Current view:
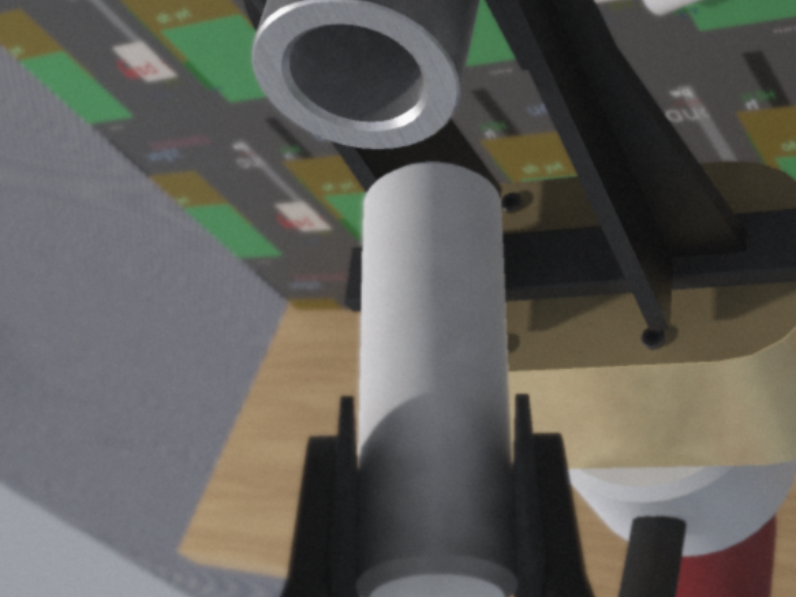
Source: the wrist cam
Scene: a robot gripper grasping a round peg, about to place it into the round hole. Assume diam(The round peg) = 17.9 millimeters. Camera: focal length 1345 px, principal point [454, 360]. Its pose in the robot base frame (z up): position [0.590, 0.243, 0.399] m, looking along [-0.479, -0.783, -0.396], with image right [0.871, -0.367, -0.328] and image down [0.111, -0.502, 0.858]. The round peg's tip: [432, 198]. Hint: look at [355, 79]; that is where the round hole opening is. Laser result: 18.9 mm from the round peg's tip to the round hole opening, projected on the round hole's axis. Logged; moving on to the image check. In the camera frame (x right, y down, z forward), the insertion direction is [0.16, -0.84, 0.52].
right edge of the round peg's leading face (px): [487, 204]
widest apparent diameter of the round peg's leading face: 113 px
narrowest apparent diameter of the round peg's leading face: 70 px
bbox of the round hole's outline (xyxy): [287, 29, 422, 126]
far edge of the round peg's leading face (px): [422, 231]
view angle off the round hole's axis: 48°
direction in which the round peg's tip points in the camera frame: [-0.02, -0.86, 0.52]
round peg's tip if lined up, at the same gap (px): [326, 185]
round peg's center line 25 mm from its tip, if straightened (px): [398, 358]
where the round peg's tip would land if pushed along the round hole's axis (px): [455, 91]
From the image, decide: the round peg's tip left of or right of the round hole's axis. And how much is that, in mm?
right, 13.8 mm
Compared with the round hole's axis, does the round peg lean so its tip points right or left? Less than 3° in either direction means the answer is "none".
left
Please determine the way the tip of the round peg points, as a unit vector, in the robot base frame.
[-0.36, 0.03, -0.93]
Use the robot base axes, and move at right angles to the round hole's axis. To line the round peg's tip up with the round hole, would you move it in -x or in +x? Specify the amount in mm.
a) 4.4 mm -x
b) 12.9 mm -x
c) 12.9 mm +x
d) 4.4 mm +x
b
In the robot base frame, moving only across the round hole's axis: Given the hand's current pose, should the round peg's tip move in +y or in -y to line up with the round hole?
+y
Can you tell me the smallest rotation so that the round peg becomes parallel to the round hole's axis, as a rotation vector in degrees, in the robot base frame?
[-4, -9, 1]
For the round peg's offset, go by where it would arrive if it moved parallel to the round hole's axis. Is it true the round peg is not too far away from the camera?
Yes
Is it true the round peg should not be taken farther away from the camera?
No
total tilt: 10°
